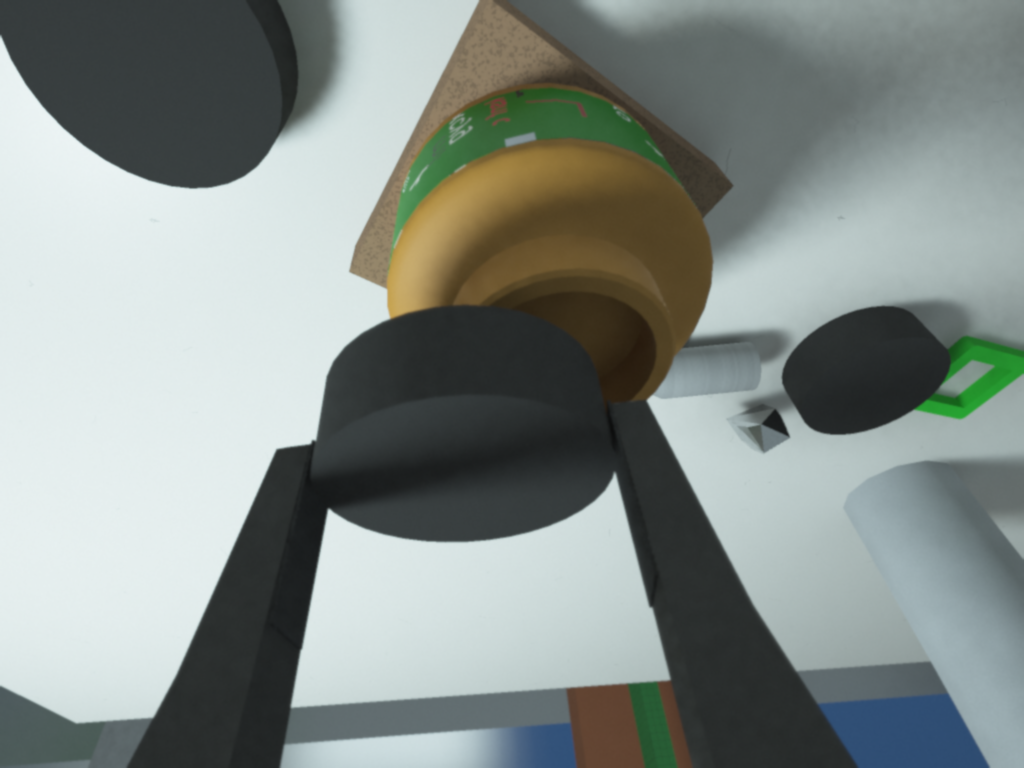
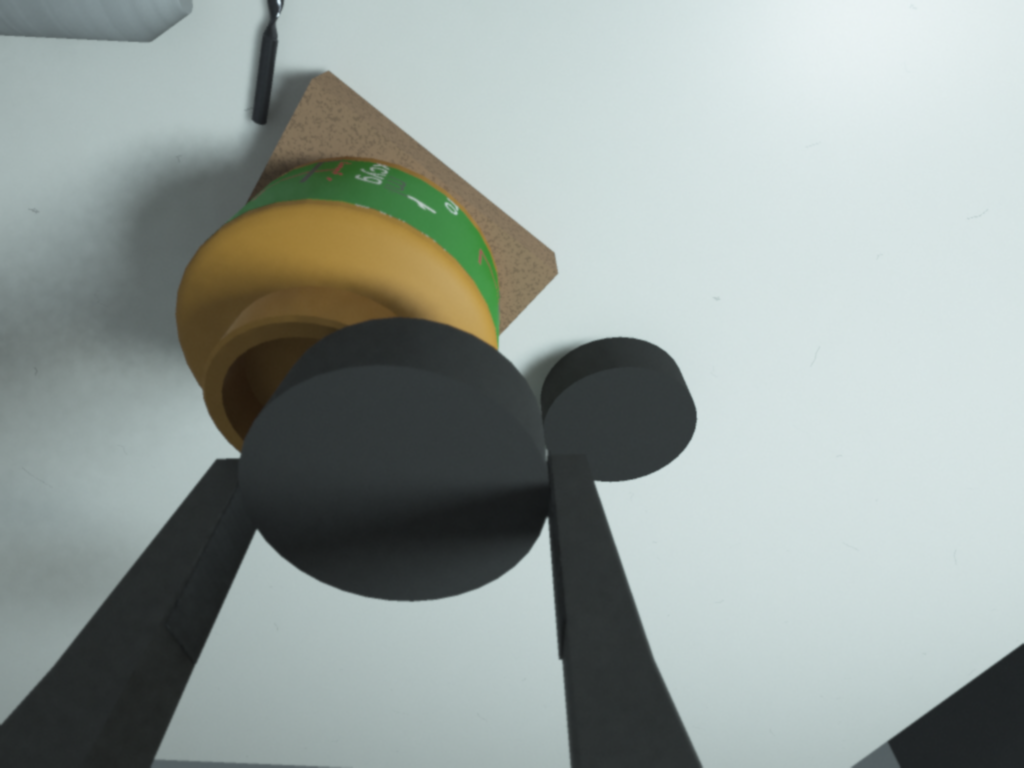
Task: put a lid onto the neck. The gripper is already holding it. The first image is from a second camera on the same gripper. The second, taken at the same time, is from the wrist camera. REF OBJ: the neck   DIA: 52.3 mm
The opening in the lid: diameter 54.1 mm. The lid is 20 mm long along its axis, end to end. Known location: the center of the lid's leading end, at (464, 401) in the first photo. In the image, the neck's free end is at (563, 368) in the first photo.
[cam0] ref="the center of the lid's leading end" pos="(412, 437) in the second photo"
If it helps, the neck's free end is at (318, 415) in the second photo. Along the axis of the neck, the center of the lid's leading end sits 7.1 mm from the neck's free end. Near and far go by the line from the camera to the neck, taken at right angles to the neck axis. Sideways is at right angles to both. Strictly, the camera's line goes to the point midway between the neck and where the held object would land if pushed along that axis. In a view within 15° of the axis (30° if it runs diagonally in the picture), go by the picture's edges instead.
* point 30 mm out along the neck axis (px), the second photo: (274, 517)
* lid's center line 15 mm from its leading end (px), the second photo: (401, 481)
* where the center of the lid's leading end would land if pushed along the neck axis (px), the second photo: (416, 417)
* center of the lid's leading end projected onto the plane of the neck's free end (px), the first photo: (464, 378)

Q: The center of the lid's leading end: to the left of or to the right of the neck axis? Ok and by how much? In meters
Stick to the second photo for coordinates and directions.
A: 0.0215 m right

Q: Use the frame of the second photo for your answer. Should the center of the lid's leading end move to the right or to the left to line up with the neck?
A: left

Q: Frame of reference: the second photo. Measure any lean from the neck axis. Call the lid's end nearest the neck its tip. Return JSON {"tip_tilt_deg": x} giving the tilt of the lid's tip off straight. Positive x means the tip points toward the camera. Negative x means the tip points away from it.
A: {"tip_tilt_deg": -6}

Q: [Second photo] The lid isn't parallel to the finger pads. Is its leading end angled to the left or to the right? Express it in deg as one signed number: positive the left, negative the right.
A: 0
